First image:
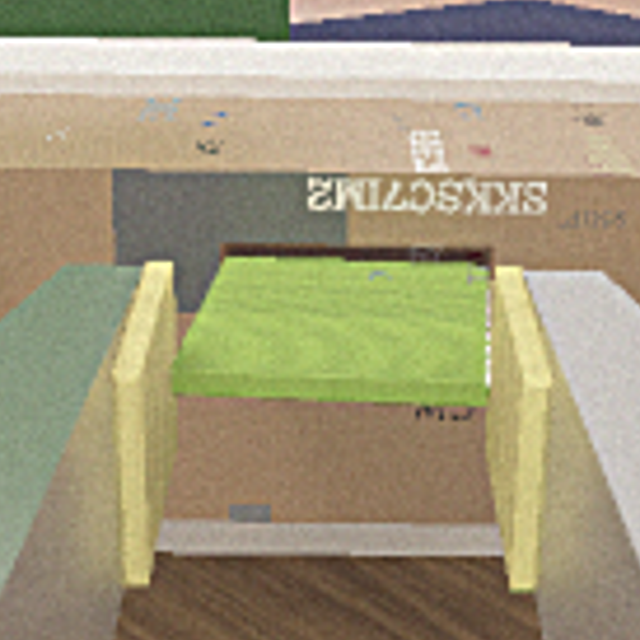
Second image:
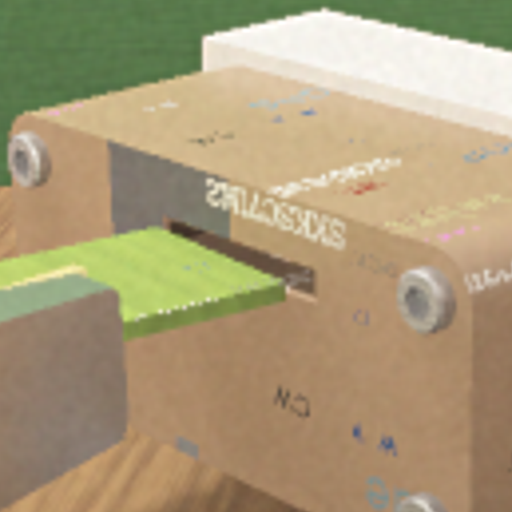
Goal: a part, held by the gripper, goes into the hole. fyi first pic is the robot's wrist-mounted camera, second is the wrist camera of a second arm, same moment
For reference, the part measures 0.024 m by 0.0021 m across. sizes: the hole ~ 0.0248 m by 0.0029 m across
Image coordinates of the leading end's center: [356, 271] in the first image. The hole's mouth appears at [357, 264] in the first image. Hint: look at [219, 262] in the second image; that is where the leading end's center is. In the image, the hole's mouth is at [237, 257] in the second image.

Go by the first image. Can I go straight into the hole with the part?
No. Swing the part's rear end 4.2° right, pivoting on its leading end. Then slide it straight in.
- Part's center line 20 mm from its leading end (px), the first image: [340, 338]
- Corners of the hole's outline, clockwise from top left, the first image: [224, 247], [490, 250], [489, 280], [225, 277]
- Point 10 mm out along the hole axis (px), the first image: [358, 297]
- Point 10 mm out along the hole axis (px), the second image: [165, 279]
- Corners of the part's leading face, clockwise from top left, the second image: [158, 226], [286, 282], [286, 301], [158, 244]
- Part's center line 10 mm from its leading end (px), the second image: [142, 280]
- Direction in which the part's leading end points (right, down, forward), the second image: [0.82, -0.23, 0.53]
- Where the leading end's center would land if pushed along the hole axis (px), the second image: [236, 257]
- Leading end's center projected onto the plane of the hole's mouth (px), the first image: [356, 263]
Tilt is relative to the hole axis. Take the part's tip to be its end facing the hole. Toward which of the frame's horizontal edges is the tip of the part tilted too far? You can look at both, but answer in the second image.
Toward the bottom edge
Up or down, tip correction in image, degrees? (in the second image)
Up 3.1°
